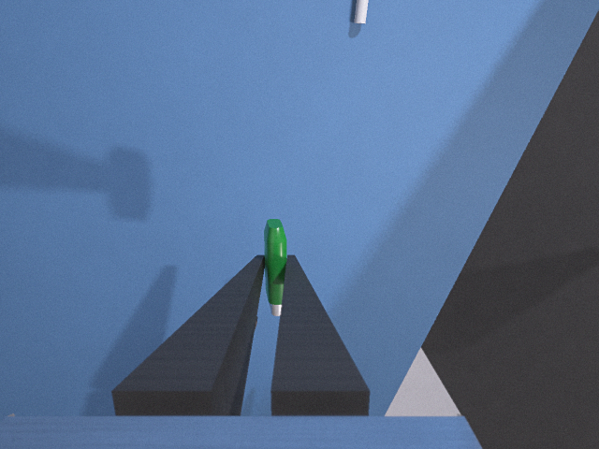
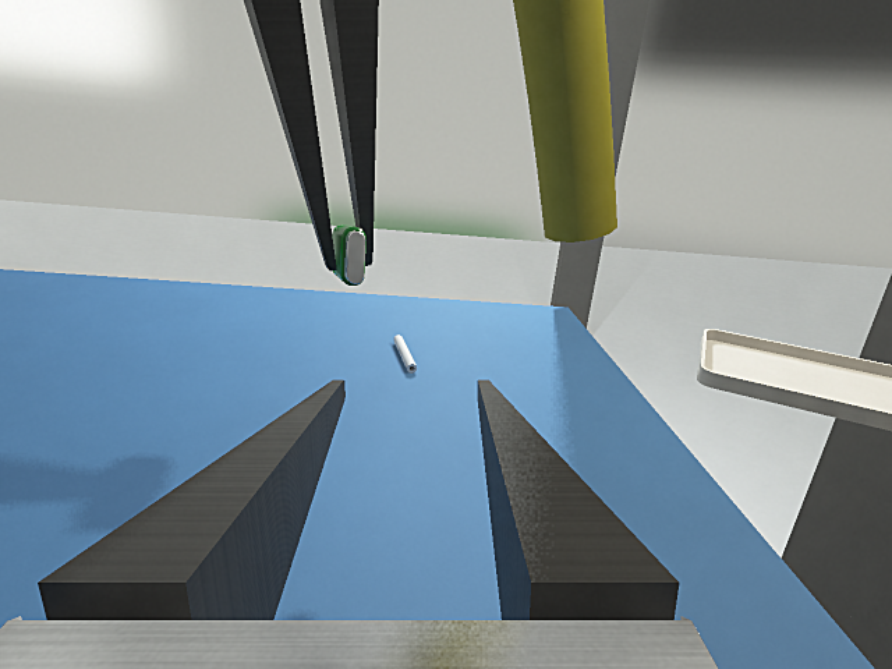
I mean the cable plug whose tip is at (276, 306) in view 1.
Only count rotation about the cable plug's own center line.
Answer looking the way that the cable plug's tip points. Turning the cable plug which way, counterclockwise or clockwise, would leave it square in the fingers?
Clockwise
